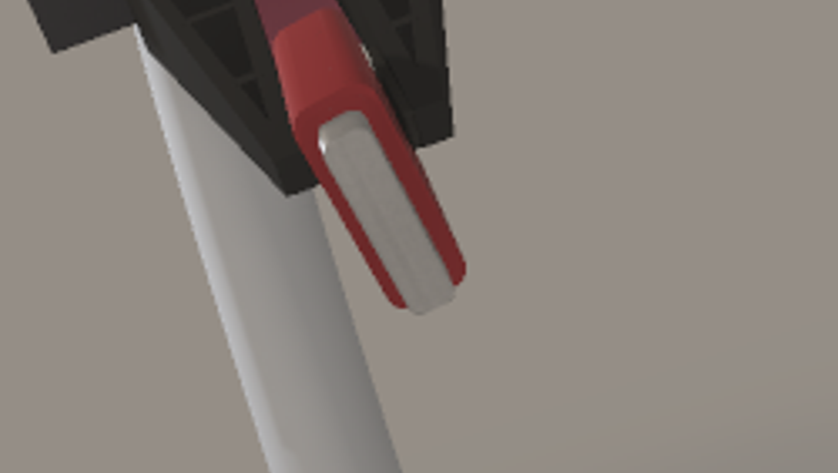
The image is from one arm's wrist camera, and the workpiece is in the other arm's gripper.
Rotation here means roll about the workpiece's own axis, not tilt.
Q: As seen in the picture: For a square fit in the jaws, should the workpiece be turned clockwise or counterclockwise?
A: Clockwise

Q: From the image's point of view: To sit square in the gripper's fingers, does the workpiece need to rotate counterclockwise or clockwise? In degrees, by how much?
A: Clockwise, 9.3°
